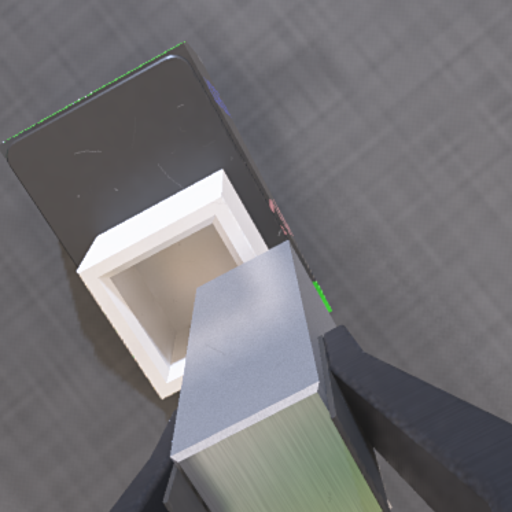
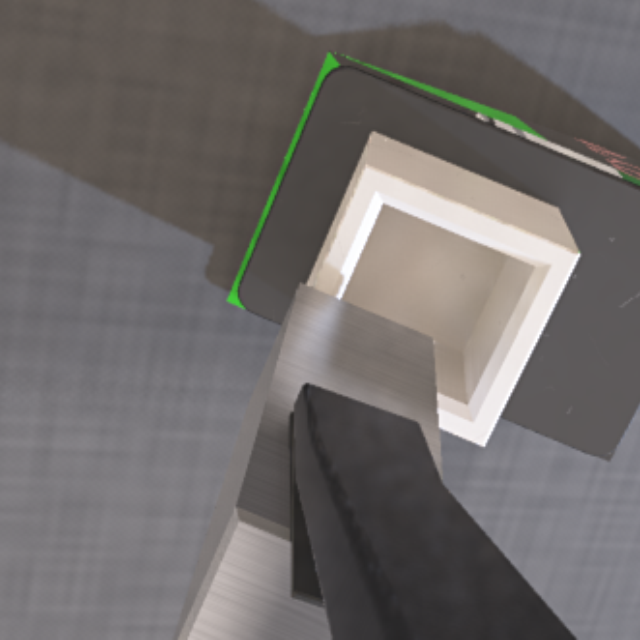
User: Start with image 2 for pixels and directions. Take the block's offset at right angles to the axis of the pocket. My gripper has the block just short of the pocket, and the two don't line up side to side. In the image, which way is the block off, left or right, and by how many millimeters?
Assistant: Left, 15.0 mm
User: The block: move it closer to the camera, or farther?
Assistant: Closer
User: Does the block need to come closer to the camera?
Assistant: Yes.
